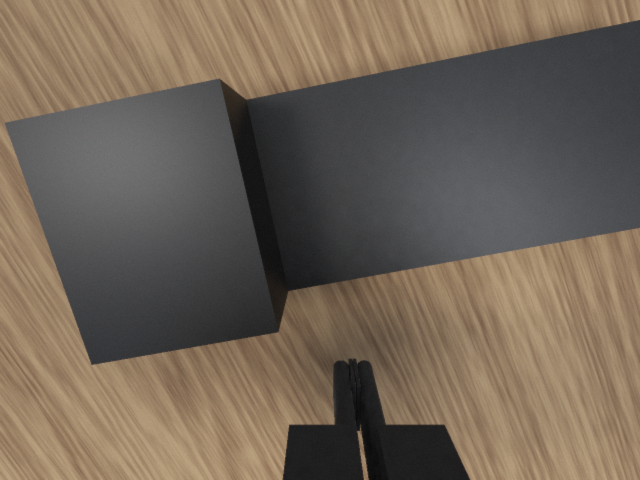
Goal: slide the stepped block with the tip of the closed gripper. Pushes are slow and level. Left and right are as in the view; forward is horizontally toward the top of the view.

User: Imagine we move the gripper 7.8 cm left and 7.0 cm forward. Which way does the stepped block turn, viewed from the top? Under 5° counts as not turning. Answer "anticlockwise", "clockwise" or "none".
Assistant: clockwise
